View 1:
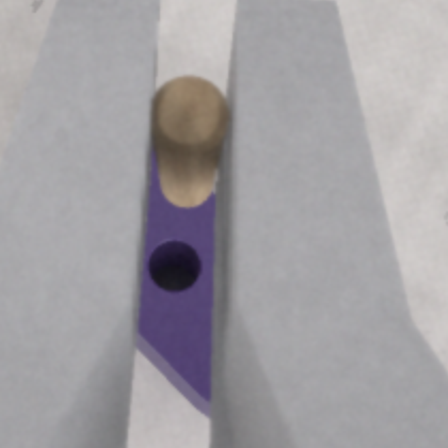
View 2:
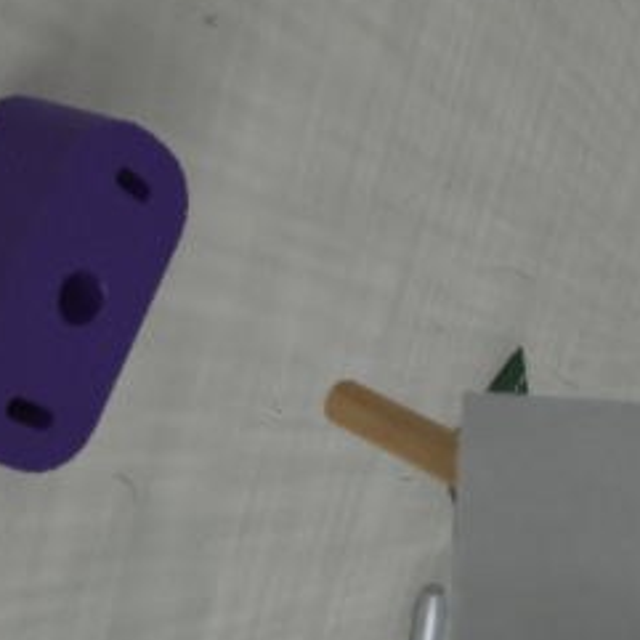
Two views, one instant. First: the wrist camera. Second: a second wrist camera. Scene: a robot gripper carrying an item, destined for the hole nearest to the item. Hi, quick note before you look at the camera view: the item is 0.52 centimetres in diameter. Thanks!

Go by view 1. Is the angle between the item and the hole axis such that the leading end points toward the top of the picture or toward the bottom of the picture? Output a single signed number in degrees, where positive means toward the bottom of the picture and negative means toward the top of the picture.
-10
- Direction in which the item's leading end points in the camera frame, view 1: [0.03, 0.08, 1.00]
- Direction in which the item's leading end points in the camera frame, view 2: [-0.75, -0.41, 0.52]
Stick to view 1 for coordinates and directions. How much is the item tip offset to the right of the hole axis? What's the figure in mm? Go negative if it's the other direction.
0.6
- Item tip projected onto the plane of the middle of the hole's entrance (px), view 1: (178, 269)
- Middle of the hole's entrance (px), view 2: (82, 299)
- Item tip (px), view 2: (337, 399)
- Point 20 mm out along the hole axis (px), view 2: (200, 341)
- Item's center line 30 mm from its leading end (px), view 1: (188, 135)
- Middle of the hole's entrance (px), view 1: (174, 265)
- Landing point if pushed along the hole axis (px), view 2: (80, 304)
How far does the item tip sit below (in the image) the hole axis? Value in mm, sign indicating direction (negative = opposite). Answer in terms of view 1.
0.5
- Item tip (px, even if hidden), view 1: (186, 181)
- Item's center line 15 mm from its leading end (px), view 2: (436, 449)
